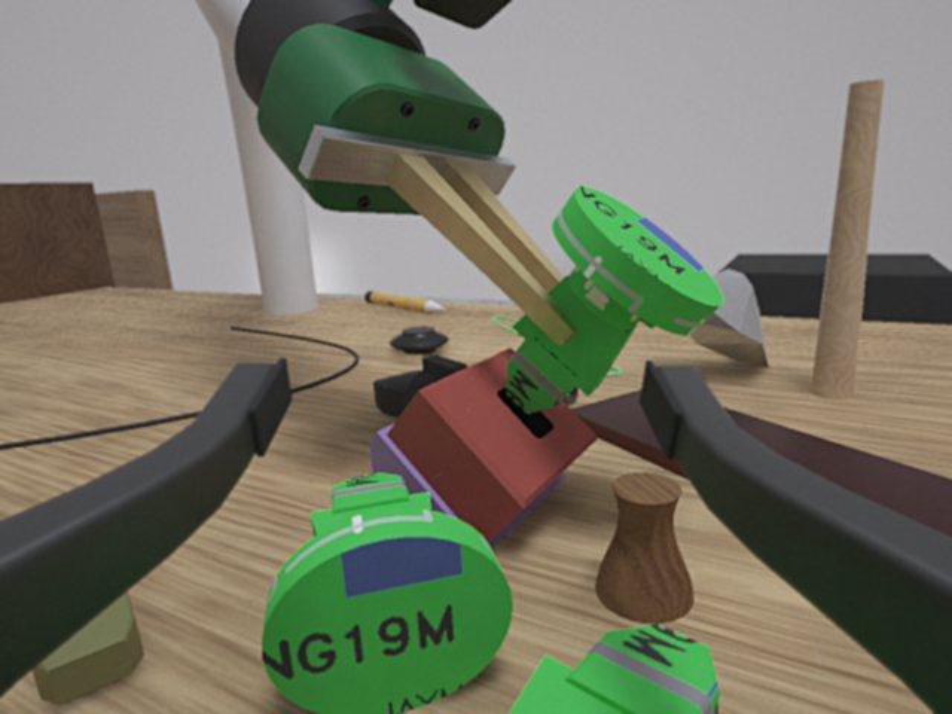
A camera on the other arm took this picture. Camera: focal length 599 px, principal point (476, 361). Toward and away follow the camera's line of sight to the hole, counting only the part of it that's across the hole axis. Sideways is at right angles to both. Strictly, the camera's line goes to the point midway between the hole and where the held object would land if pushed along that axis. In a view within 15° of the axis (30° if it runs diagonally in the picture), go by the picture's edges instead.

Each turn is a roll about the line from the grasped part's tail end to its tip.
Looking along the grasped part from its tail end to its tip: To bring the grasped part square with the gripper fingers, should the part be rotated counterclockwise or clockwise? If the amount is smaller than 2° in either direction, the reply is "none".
Clockwise

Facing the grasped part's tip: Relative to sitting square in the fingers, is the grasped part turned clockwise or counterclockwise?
Clockwise
